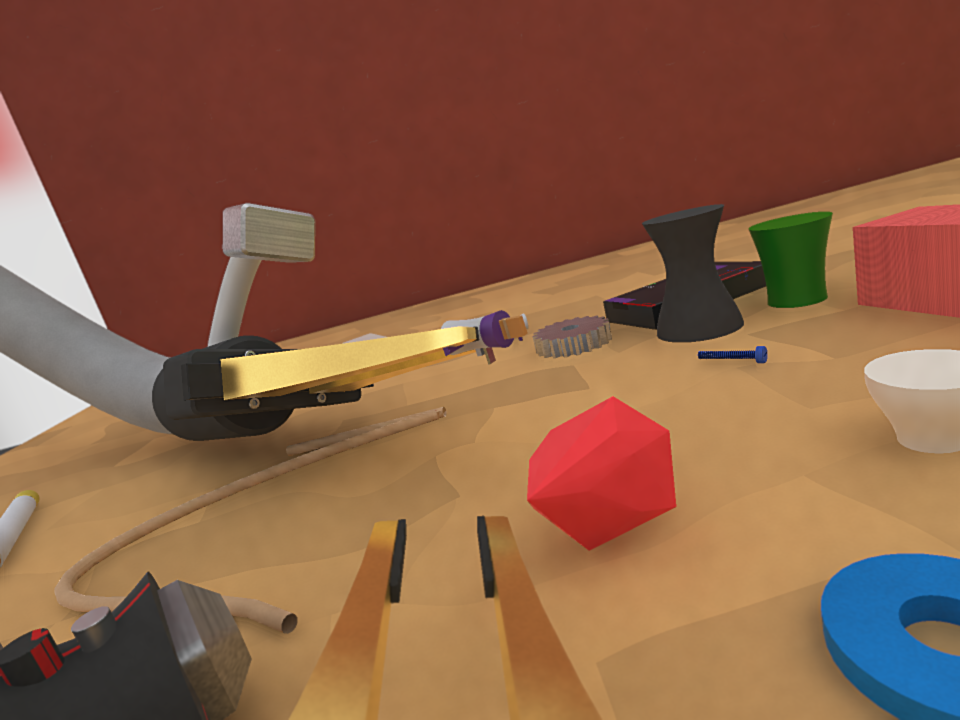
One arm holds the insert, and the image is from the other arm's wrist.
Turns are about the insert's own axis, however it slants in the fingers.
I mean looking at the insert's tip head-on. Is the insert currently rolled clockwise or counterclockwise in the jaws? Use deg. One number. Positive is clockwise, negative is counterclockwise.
-20
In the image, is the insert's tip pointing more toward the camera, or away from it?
toward
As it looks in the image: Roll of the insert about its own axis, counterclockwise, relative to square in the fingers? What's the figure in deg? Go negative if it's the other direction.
+20
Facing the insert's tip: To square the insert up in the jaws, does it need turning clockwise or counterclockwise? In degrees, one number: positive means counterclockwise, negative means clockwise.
-20
